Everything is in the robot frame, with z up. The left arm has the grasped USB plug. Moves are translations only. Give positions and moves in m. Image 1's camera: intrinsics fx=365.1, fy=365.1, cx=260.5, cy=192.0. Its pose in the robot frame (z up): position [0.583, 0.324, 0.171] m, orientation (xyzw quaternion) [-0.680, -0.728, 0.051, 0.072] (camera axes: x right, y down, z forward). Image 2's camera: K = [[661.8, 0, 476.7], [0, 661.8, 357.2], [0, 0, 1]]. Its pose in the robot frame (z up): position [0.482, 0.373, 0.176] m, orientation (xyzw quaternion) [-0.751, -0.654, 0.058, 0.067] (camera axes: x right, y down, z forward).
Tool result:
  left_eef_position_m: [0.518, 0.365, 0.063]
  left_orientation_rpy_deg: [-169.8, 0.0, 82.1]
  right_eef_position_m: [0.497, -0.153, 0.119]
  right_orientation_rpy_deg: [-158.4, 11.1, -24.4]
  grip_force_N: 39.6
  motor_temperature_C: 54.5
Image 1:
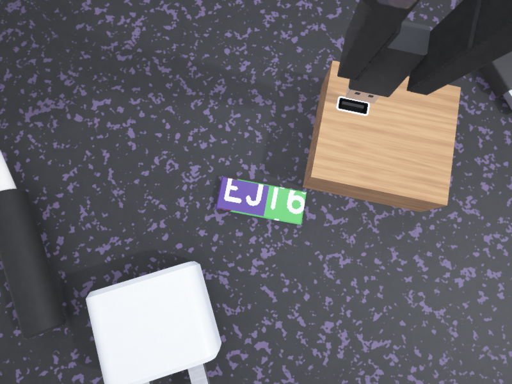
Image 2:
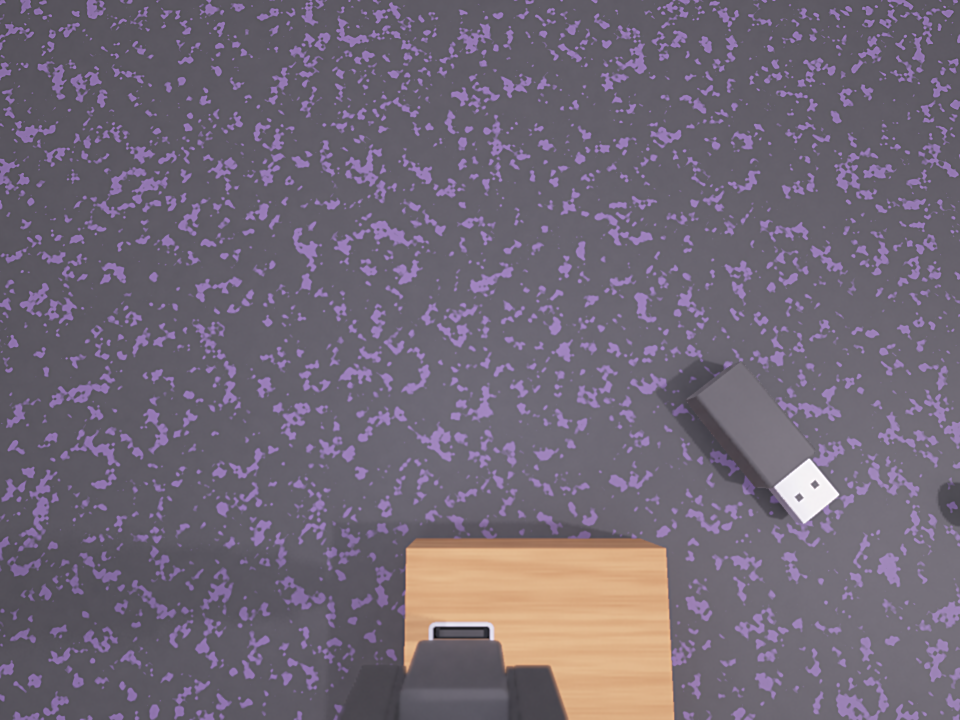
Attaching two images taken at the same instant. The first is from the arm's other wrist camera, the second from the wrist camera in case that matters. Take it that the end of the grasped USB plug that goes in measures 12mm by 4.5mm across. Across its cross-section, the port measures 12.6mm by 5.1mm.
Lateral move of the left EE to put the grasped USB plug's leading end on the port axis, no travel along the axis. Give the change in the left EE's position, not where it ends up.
[0.000, 0.000, 0.000]
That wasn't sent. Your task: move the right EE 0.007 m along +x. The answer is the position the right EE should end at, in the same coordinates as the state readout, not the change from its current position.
[0.504, -0.153, 0.119]
